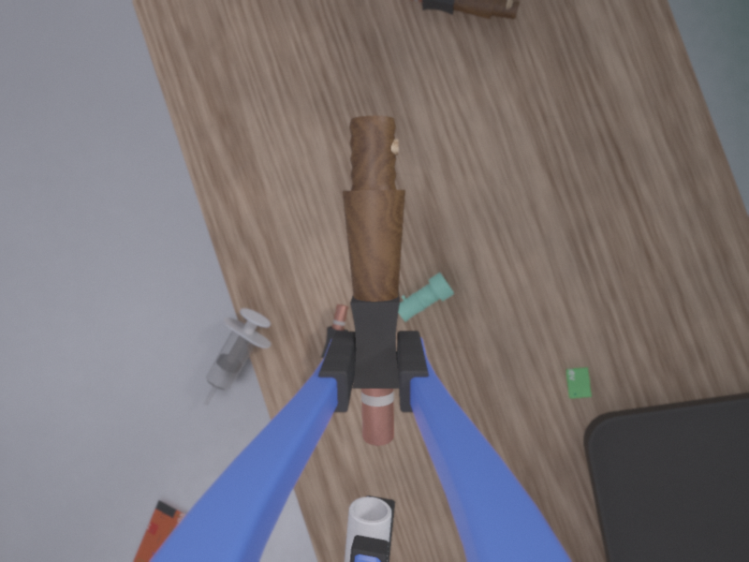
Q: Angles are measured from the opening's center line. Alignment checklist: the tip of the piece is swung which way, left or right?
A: right
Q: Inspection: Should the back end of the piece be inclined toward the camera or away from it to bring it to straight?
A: The back end should be inclined 4° away from the camera.
